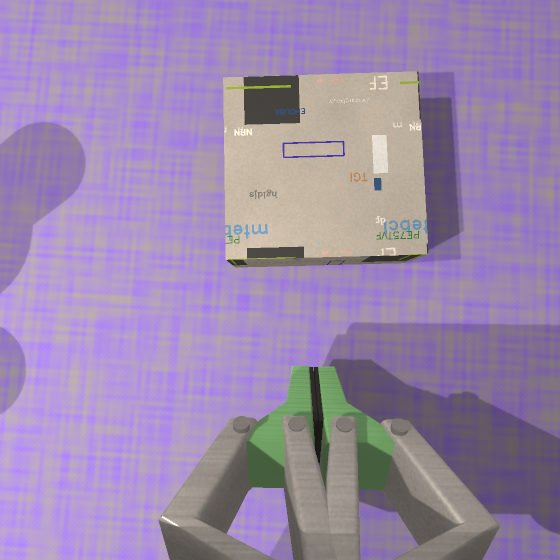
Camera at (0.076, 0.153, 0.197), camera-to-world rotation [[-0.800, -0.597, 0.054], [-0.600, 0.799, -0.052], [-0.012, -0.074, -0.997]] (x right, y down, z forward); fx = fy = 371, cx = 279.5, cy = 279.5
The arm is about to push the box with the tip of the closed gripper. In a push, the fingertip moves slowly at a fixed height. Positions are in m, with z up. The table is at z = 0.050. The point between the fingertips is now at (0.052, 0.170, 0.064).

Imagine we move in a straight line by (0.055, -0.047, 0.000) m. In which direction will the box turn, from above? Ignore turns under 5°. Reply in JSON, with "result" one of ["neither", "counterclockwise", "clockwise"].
{"result": "clockwise"}
